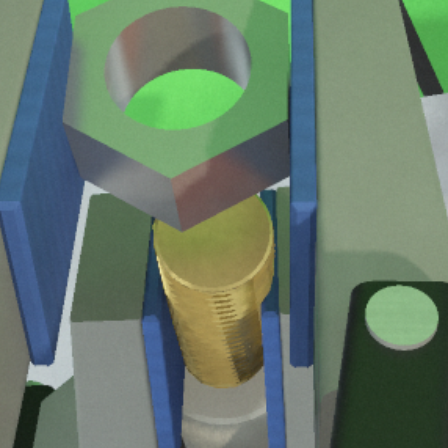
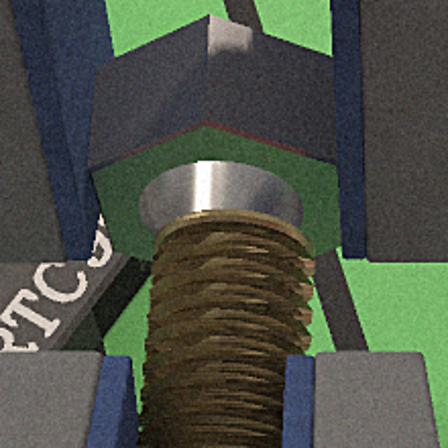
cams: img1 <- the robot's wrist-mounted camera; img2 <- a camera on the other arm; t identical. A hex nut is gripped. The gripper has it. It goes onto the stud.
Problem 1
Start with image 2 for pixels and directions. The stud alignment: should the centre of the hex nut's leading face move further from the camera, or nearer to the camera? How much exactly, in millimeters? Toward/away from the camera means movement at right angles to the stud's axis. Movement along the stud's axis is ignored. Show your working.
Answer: Image 2: leading end at [221, 210], stud at [235, 244]
Image 1: leading end at [188, 126], stud at [213, 232]
Let g be the gap along the axis, d the offset away from image 2's camera, and s the offset to the right in image 2
s ≈ -1.2 mm
In image 2 it looks 2.5 mm out along the axis: 0.89 g - 0.45 d = 2.5
In image 1 it looks 10.0 mm out along the axis: 0.33 g + 0.94 d + 0.02 s = 10.0
Solving: g = 7.0 mm, d = 8.2 mm
So: nearer, 8.2 mm

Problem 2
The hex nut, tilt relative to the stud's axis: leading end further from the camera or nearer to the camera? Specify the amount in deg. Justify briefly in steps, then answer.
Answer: Leading end at [221, 210]
10 mm back along its center line: [225, 109]
If it were straight, that would be at [229, 100]
The difference has a component of 8.1 px further from the camera
At about 6.55 px/mm, that's 8.1 / 6.55 = 1.2 mm
Its tail end leans asin(1.2 / 10) = 7° that way, so its leading end points nearer to the camera
So: nearer, 7°

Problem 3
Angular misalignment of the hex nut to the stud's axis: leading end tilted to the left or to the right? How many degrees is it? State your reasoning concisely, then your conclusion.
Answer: Leading end at [221, 210]
10 mm back along its center line: [225, 109]
If it were straight, that would be at [229, 100]
The difference has a component of 3.5 px to the left
At about 12.38 px/mm, that's 3.5 / 12.38 = 0.3 mm
Its tail end leans asin(0.3 / 10) = 2° that way, so its leading end points to the right
So: right, 2°

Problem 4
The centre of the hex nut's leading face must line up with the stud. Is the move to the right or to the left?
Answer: right
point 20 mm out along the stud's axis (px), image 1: [205, 150]
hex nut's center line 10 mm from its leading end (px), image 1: [178, 67]
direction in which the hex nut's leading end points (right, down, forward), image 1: [0.04, 0.58, 0.82]
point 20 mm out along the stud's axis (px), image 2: [250, 10]
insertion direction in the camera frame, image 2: [-0.03, 0.93, -0.35]
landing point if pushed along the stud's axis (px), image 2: [215, 291]
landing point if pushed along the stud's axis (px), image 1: [192, 154]

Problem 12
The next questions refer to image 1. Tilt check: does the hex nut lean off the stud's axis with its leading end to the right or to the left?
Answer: right

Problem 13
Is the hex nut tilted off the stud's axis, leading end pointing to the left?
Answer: no
